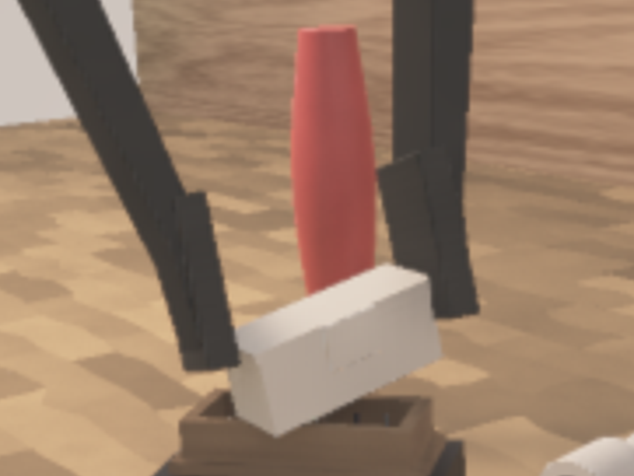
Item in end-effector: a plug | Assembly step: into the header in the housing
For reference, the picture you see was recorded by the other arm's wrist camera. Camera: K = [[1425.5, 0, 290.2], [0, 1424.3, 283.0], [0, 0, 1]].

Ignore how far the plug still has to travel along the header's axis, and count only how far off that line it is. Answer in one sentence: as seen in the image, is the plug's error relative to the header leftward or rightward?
Its error is rightward.

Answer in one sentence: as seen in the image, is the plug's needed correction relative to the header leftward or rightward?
Its needed correction is leftward.

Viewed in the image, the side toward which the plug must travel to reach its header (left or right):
Left

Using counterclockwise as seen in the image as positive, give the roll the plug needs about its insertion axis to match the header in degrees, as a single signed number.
-49

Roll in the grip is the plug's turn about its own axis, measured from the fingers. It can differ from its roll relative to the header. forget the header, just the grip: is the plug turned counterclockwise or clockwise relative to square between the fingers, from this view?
counterclockwise

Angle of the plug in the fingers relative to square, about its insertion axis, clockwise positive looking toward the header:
-14°

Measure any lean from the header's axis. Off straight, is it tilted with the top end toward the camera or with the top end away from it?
Top toward

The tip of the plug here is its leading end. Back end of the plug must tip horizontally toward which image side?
Right

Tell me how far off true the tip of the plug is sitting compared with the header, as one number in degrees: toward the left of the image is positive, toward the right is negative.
-9°
